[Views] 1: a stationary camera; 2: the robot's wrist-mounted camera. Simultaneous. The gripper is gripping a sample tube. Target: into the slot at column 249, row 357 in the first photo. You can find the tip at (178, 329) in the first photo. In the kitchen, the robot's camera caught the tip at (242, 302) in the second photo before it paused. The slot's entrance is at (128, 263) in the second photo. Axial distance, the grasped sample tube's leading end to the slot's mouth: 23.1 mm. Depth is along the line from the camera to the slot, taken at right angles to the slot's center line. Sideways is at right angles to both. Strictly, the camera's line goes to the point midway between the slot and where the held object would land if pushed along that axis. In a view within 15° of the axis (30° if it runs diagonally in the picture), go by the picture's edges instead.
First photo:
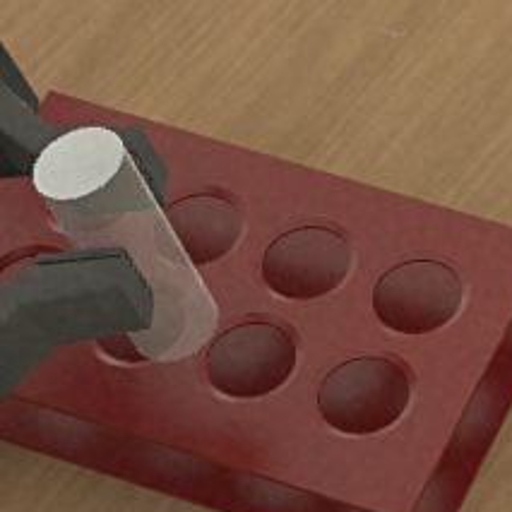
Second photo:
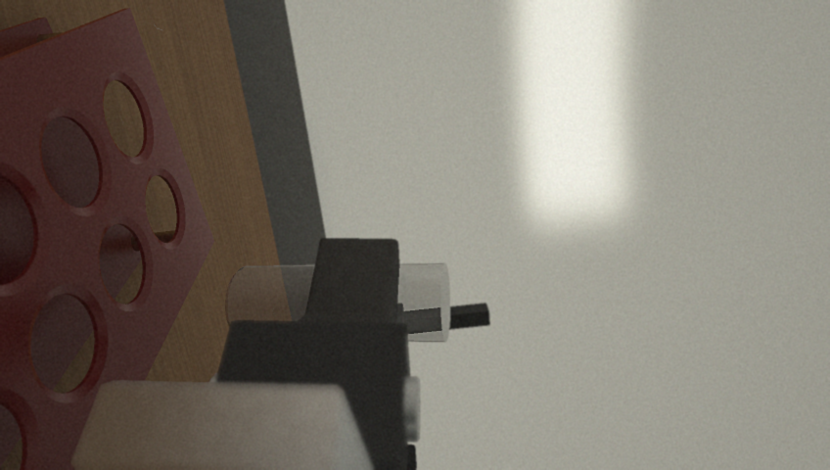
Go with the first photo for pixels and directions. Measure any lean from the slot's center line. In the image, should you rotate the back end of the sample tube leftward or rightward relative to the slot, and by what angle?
Rightward, 7°
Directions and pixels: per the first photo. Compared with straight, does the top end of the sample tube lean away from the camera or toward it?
away
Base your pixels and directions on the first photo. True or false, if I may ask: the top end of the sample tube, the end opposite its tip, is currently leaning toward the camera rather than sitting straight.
False
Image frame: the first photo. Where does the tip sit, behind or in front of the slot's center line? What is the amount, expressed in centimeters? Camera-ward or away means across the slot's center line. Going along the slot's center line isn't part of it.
0.53 cm in front
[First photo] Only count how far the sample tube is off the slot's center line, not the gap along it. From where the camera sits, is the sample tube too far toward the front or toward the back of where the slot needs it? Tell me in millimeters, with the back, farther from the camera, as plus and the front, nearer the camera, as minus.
-5.3 mm
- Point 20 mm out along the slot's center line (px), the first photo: (228, 298)
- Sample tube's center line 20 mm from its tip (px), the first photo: (136, 259)
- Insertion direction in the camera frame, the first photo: [0.05, 0.53, 0.85]
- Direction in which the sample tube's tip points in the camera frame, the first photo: [0.21, 0.60, 0.77]
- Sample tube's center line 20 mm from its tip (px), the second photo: (327, 302)
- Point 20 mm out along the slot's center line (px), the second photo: (219, 253)
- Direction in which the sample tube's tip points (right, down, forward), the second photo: [-0.98, 0.02, 0.18]
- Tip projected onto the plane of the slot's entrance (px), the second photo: (140, 313)
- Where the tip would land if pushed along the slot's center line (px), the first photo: (205, 397)
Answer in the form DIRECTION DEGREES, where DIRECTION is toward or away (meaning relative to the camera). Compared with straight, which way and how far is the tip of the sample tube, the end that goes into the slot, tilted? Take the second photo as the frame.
away 10
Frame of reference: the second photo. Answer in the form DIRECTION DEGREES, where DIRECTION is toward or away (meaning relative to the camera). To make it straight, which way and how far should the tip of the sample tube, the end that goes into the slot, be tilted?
toward 10
